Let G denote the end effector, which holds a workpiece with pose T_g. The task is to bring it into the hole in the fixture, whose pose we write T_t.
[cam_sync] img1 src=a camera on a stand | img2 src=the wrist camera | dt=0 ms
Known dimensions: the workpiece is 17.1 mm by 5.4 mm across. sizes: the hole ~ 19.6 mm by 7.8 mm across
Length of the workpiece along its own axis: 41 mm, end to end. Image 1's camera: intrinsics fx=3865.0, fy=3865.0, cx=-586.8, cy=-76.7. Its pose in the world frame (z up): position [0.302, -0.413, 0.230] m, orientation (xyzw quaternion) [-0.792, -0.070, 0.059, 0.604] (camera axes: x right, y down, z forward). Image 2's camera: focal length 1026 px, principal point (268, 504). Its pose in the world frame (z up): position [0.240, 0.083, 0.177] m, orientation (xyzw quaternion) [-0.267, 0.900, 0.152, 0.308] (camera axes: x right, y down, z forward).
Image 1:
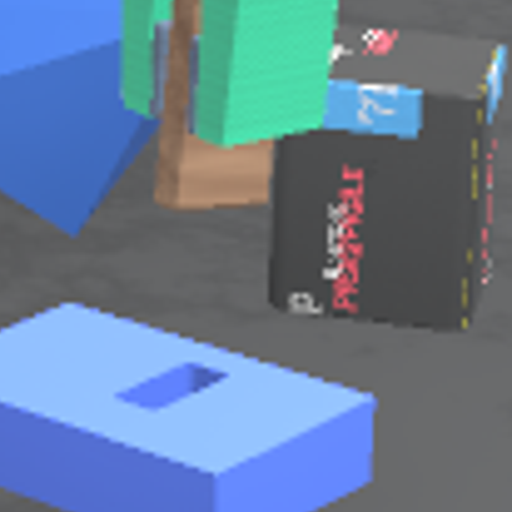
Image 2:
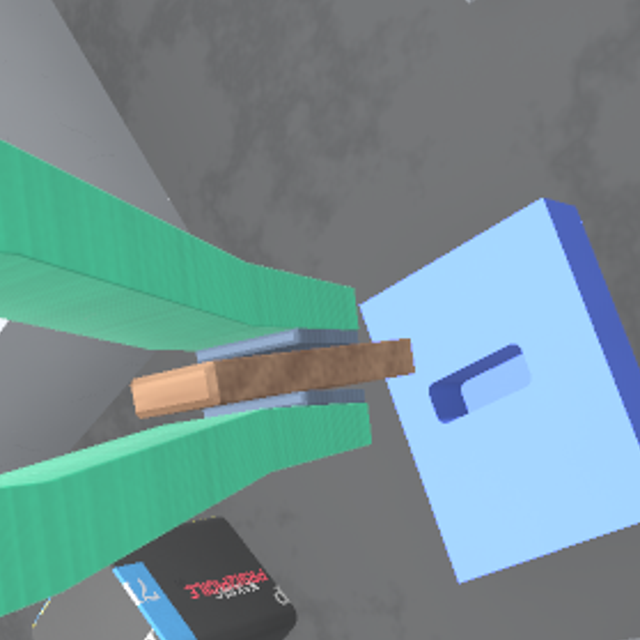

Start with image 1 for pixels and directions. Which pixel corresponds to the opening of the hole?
(171, 386)

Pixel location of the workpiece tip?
(210, 206)

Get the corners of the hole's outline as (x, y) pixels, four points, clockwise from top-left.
(110, 396), (188, 361), (232, 375), (154, 411)

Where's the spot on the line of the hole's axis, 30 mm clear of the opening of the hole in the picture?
(180, 193)

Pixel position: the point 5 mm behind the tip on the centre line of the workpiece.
(213, 172)

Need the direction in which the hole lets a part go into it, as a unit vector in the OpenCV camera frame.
[0.01, 0.96, 0.26]

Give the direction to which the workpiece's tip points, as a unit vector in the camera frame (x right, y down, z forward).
[-0.06, 0.99, 0.15]

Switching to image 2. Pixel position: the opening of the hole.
(478, 384)

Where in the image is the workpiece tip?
(373, 363)

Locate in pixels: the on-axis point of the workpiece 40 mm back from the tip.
(173, 391)

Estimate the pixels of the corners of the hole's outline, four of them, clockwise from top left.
(425, 386), (518, 340), (534, 383), (440, 426)

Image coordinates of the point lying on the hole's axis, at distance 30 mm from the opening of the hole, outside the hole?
(384, 388)

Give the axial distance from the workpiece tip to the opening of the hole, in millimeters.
29 mm

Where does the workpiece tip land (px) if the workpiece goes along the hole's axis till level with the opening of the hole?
(464, 362)

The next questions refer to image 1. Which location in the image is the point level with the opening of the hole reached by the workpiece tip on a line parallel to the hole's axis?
(201, 392)

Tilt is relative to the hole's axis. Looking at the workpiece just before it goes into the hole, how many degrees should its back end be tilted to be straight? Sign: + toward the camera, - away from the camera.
+7°

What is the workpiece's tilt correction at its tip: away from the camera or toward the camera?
The tip needs 7° away from the camera.

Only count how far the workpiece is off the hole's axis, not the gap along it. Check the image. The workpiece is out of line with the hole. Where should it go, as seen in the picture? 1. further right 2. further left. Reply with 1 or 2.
2

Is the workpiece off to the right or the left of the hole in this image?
The right

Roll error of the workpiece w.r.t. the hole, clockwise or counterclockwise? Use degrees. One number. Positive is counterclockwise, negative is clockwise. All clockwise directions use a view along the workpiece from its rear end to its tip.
-15

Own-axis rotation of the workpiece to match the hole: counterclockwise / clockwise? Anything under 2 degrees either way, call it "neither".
counterclockwise

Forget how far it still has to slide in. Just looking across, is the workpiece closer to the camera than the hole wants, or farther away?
closer

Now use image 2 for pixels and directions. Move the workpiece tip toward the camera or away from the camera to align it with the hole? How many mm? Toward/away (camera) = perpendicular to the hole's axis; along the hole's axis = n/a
toward, 3 mm

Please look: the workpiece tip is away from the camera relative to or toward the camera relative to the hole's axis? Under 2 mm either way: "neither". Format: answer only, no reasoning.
away
